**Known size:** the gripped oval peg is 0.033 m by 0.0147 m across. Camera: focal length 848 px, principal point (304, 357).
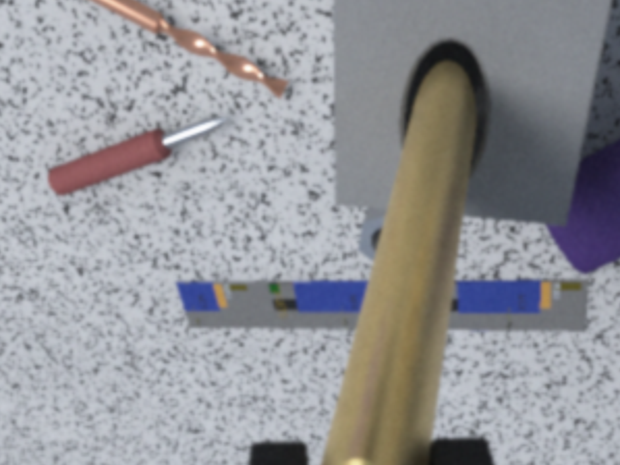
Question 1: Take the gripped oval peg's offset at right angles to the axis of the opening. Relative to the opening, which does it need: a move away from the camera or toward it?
toward
